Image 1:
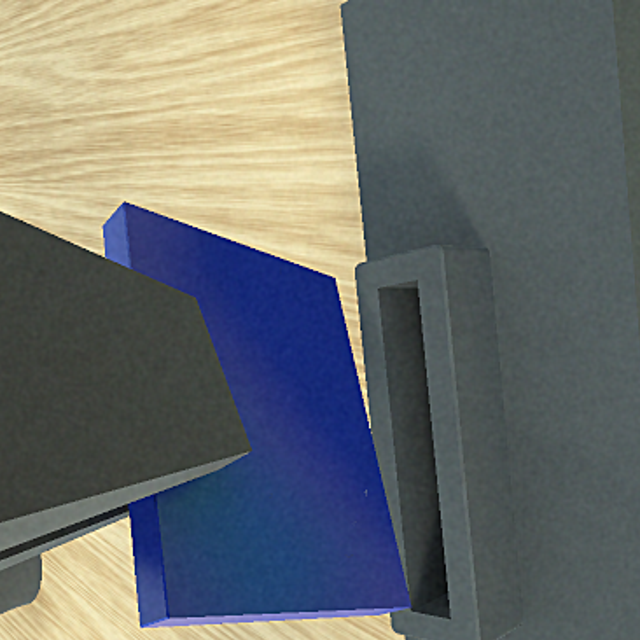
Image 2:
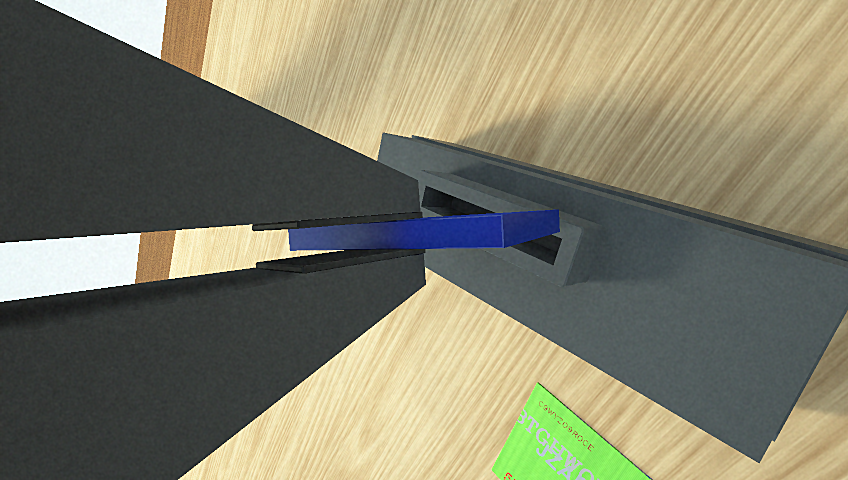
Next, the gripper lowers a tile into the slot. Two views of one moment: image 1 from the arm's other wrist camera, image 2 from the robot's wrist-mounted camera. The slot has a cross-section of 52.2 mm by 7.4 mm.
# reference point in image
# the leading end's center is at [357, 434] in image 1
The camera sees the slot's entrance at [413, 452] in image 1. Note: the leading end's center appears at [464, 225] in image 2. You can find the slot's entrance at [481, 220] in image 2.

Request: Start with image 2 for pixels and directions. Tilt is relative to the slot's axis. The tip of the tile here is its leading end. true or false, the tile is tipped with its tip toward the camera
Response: false

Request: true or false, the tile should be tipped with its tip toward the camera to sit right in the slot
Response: true
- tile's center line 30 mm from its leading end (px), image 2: [401, 232]
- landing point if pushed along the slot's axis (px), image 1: [410, 422]
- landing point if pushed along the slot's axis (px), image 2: [493, 224]

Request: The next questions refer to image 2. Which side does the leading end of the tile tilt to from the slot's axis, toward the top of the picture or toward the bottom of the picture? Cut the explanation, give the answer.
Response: up

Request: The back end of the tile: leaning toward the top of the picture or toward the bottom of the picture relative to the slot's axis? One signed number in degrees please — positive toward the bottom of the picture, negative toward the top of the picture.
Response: 3
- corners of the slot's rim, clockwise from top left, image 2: [425, 185], [562, 238], [553, 265], [420, 206]
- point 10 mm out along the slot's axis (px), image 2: [459, 220]
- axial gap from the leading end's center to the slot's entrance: 13.0 mm
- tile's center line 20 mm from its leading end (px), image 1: [251, 416]
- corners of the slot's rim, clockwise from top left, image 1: [377, 288], [417, 279], [450, 619], [410, 611]
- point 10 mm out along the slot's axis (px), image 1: [374, 462]

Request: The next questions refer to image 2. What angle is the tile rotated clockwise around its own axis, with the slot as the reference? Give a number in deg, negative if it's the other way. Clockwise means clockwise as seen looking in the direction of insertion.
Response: -21

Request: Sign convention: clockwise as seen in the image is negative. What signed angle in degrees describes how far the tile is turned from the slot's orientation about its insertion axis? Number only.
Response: 21

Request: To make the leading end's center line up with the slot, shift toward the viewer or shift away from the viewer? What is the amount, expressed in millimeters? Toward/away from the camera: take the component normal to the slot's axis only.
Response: away, 4.4 mm

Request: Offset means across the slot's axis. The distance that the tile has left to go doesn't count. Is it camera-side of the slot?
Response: Yes.
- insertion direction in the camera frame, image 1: [0.75, -0.13, 0.65]
